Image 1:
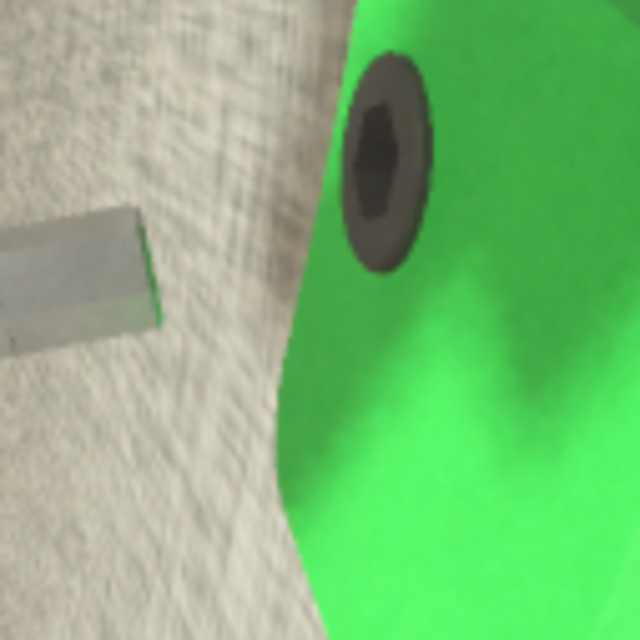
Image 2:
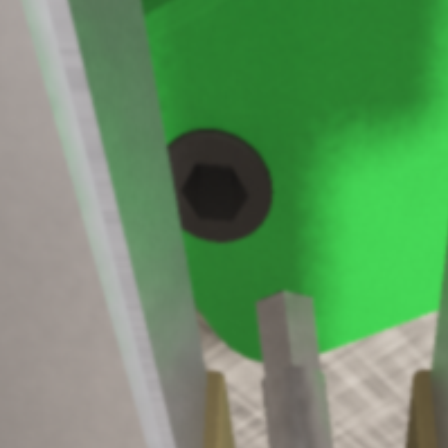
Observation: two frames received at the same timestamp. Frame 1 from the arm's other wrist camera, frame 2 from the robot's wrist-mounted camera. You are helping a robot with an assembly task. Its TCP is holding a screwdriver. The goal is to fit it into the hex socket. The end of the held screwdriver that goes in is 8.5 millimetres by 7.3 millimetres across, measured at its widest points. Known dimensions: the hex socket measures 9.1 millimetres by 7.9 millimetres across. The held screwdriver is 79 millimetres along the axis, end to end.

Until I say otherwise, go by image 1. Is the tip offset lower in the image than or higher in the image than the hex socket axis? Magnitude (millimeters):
Lower, 8.5 mm

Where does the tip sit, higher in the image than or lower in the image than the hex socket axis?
Lower

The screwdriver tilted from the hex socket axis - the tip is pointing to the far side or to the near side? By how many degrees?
Near side, 12°

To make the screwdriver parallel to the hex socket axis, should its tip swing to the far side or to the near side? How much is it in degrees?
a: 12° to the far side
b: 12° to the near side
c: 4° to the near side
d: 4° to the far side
a

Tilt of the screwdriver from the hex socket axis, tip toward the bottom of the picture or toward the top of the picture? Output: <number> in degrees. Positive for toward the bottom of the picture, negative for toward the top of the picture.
-16

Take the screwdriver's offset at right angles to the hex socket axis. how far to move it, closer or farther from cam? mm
farther, 3.5 mm
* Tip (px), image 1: (152, 264)
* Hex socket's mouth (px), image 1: (375, 161)
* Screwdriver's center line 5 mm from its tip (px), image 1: (78, 278)
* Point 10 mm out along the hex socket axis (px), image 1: (239, 145)
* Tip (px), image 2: (284, 304)
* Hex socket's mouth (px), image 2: (214, 193)
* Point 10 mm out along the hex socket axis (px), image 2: (214, 249)
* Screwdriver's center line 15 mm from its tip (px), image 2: (297, 418)
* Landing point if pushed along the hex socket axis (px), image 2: (281, 213)
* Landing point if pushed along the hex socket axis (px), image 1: (384, 287)
